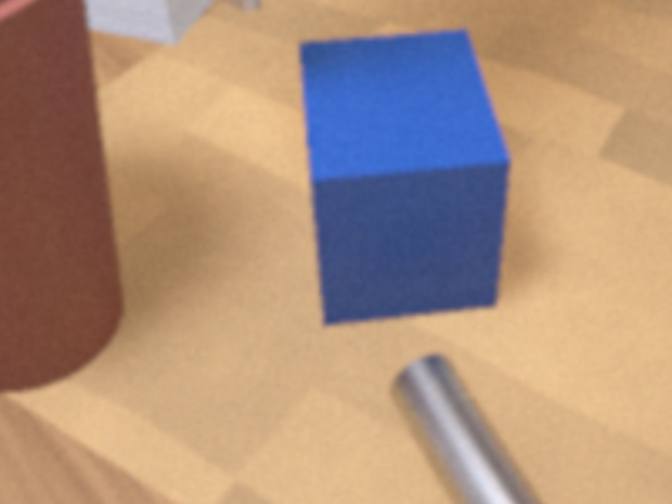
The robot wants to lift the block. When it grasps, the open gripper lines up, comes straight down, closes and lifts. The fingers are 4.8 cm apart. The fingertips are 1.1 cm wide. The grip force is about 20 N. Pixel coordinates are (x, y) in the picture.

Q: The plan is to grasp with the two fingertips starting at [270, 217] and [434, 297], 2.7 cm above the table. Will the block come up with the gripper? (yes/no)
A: no
